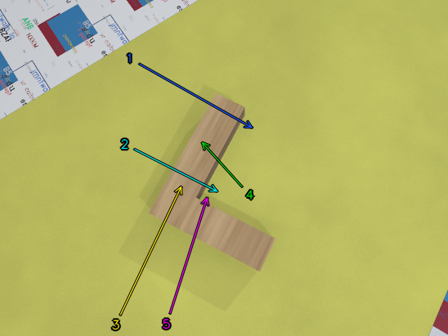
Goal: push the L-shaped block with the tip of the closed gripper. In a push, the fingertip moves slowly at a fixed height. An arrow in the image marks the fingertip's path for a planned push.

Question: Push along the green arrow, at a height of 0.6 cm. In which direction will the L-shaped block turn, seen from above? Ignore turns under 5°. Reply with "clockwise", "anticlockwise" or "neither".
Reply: anticlockwise
